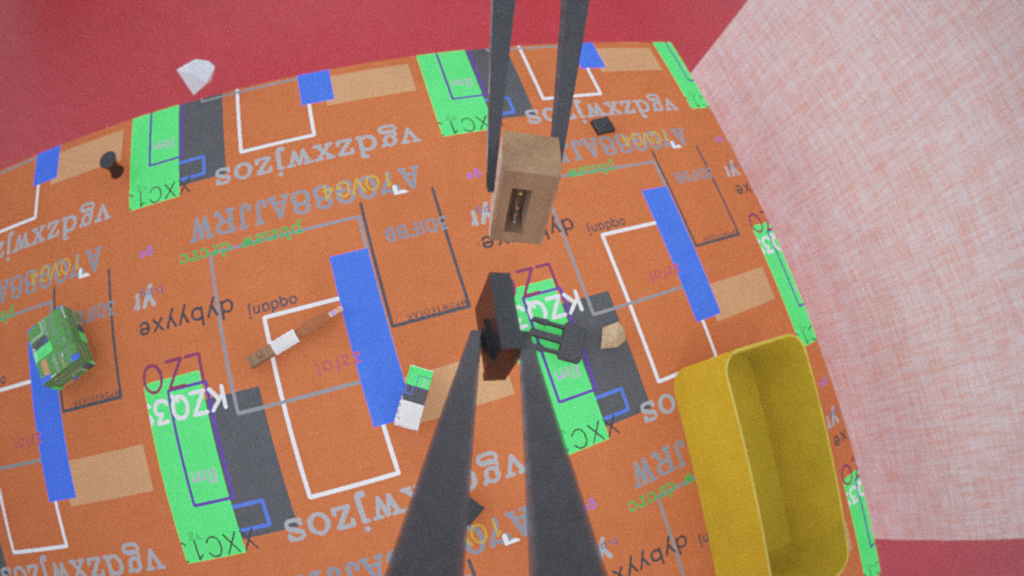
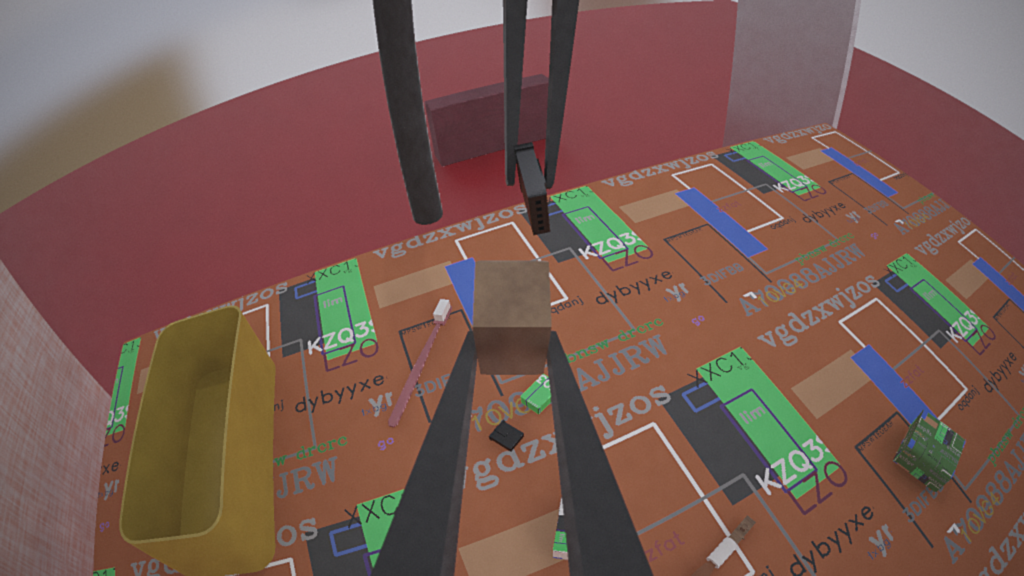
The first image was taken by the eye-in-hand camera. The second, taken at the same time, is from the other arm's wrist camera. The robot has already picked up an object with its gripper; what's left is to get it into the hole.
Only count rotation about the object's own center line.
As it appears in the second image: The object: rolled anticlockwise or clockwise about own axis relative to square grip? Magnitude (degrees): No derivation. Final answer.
anticlockwise, 14°
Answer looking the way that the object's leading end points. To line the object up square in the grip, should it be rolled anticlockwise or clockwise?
anticlockwise
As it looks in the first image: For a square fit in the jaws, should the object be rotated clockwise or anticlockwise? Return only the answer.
anticlockwise
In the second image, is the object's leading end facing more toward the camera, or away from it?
toward
